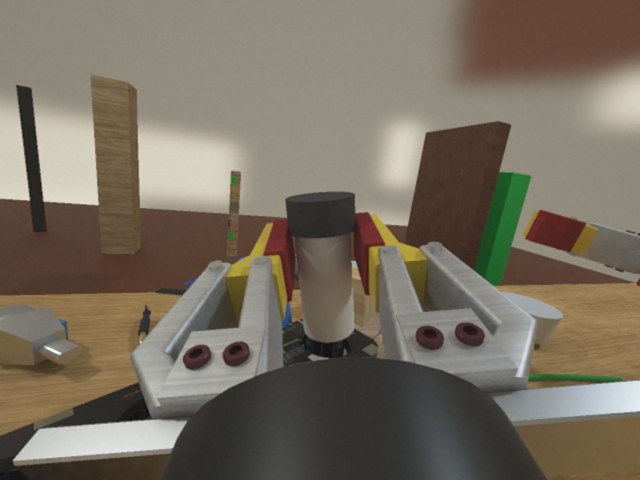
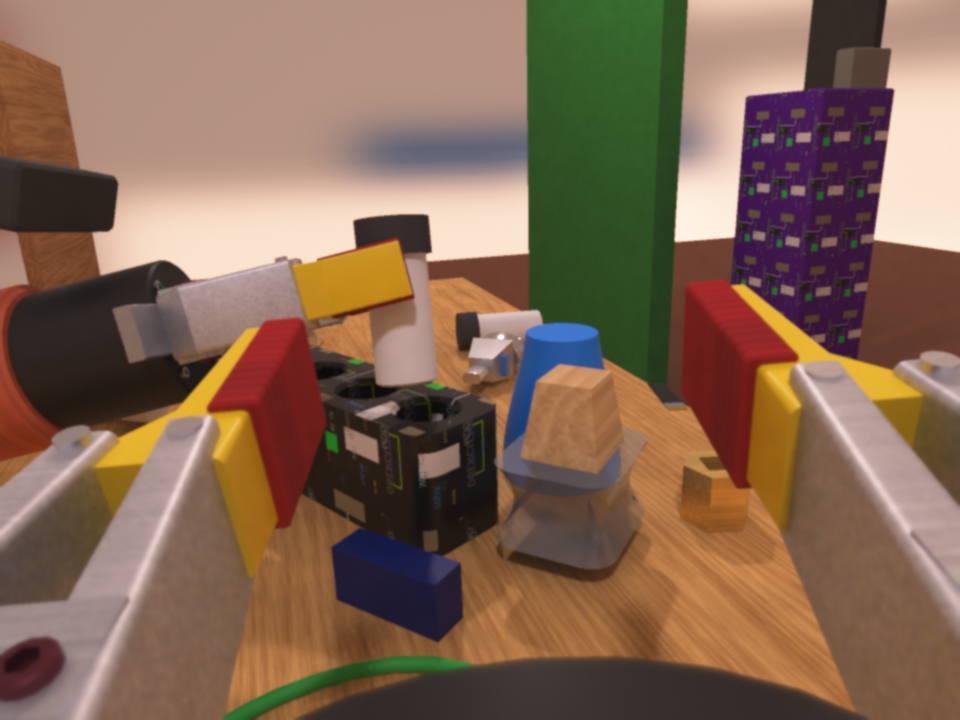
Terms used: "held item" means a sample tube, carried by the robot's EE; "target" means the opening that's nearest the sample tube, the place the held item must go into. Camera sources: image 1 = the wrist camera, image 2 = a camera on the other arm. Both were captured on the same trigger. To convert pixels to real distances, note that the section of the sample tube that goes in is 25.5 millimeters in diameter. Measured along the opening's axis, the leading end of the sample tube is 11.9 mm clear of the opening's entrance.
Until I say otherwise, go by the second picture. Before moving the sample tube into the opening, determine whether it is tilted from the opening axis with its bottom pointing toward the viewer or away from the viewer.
toward
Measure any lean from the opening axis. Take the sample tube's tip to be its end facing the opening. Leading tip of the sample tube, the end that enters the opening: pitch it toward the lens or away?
Away
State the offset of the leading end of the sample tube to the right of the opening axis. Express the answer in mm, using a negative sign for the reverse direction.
-7.4
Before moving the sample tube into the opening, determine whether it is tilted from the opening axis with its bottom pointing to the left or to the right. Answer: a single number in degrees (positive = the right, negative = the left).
2.2
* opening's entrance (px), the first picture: (326, 340)
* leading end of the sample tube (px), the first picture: (329, 327)
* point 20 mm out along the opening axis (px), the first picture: (330, 306)
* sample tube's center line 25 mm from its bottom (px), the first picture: (326, 283)
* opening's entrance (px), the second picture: (426, 408)
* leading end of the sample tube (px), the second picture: (407, 382)
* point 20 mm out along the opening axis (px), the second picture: (424, 362)
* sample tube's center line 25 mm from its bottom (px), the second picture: (401, 321)
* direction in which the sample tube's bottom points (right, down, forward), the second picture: [0.08, 0.99, 0.11]
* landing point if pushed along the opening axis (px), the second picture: (409, 408)
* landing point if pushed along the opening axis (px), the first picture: (326, 348)
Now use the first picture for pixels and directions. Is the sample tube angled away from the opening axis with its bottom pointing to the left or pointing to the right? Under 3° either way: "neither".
right
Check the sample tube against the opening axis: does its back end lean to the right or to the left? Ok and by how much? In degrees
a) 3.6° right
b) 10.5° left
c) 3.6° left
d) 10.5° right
b
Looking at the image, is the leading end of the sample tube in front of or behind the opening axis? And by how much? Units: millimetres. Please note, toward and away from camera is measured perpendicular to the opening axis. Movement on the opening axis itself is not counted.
7.4 mm in front
